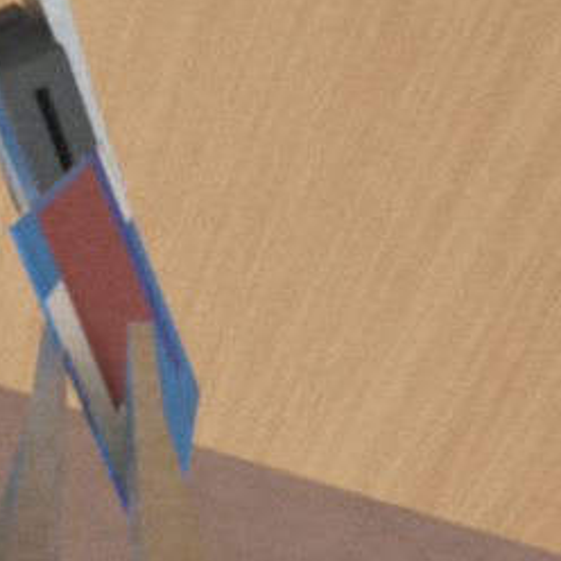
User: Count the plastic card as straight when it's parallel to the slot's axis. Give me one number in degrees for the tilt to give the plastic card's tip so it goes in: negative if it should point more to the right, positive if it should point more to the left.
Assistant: +24°
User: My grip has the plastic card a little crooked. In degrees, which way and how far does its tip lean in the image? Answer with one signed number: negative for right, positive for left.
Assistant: -24°
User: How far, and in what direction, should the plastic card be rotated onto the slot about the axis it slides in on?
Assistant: 2 degrees clockwise
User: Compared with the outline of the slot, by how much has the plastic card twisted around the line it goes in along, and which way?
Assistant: Anticlockwise, 2°.
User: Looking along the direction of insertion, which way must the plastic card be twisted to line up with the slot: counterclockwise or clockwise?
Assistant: clockwise
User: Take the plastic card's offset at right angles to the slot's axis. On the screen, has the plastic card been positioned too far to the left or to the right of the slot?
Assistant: It has been positioned too far to the right.
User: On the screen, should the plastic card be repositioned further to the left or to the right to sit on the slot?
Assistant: It should be repositioned further to the left.
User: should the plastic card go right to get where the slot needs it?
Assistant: no
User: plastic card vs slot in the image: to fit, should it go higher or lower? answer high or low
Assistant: high
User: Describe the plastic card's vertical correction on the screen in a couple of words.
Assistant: Move it up
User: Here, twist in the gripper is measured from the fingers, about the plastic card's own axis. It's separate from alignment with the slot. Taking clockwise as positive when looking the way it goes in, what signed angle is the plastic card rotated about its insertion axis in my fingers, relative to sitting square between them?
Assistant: -22°
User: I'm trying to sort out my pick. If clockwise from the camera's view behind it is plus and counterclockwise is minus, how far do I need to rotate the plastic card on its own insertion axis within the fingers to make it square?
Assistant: 22°
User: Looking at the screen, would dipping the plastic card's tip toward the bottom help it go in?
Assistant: No
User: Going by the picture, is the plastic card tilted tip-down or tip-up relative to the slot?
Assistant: tip-down
